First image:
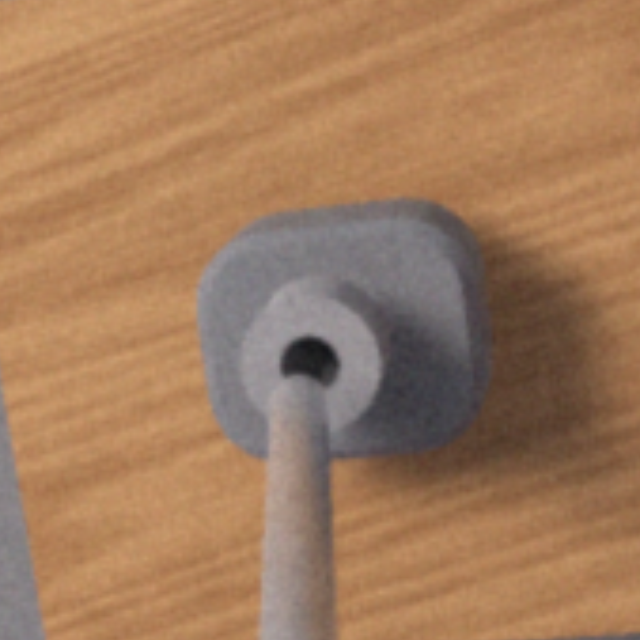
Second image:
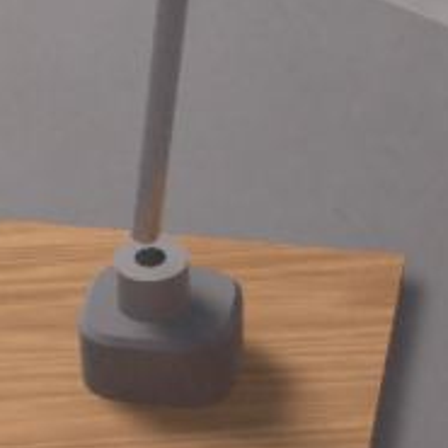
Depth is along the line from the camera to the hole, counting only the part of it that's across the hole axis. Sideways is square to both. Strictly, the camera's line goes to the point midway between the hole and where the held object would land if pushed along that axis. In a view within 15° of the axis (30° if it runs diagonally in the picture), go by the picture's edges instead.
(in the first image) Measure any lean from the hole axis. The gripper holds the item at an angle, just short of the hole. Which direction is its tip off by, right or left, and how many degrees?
Left, 8 degrees

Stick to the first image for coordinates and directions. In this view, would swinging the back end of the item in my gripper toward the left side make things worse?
No

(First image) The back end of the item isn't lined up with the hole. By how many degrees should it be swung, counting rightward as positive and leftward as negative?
-8°

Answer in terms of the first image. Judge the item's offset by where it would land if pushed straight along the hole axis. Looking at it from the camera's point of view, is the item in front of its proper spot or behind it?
behind

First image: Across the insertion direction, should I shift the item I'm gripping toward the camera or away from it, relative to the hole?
I should shift it toward the camera.

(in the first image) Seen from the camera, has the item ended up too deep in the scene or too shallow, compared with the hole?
Too deep
